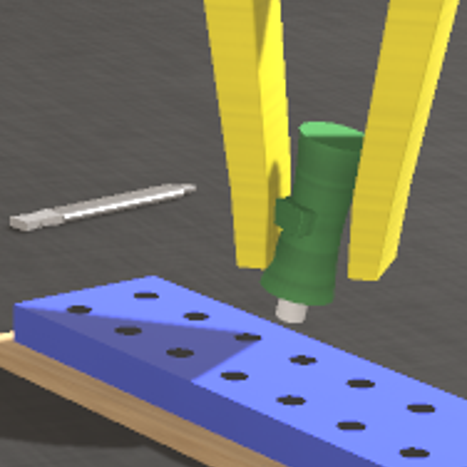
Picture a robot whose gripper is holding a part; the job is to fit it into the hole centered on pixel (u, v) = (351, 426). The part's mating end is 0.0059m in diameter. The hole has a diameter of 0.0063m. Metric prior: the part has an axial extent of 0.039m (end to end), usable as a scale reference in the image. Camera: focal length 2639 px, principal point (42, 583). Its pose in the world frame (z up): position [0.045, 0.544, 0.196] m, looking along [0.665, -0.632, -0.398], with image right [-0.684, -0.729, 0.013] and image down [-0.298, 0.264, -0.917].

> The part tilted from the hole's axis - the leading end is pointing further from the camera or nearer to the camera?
Further

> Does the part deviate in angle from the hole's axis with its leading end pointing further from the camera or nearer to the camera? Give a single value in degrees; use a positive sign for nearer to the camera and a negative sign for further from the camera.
-4.0

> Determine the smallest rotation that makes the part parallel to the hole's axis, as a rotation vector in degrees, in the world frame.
[-4, 11, 0]

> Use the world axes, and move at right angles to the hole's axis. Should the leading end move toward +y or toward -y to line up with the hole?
-y

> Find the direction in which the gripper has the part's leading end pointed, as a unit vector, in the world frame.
[0.19, 0.07, -0.98]
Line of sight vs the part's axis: 68.7 degrees

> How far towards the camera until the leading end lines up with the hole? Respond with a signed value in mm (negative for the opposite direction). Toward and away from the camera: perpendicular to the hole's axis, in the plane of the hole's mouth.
5.3

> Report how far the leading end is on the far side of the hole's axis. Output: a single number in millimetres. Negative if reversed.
5.3
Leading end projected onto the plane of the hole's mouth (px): (284, 413)
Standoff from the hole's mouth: 20.7 mm
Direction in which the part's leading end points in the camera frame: [-0.20, 0.86, 0.47]
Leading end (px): (289, 317)
